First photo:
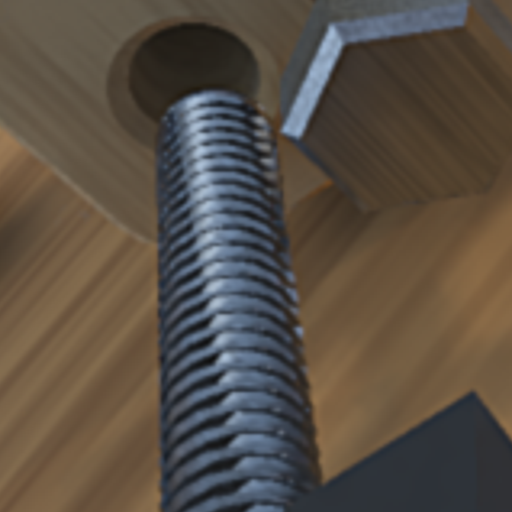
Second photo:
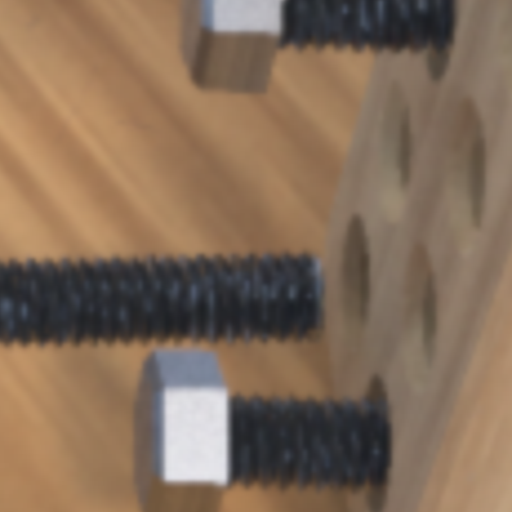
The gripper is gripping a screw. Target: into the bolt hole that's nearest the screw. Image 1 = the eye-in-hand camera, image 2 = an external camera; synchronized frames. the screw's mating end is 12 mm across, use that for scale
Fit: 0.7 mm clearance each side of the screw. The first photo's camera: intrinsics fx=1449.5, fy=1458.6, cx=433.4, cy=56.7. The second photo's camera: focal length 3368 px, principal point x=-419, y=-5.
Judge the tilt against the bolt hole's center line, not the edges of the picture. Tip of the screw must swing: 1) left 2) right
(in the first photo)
2

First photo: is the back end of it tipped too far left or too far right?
right

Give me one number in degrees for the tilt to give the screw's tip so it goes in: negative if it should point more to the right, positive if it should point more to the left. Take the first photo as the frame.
-3°

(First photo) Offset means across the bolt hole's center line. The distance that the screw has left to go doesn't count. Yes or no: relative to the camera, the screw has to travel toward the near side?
Yes

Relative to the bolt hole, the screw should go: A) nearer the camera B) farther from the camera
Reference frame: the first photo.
A

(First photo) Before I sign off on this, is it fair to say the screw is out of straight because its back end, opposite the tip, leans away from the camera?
No

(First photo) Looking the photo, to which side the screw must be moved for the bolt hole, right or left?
Left

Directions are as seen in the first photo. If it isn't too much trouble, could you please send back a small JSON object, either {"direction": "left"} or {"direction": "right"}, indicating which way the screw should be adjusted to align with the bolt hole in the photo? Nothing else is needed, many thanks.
{"direction": "left"}

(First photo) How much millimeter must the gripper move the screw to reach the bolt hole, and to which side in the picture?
2.3 mm to the left
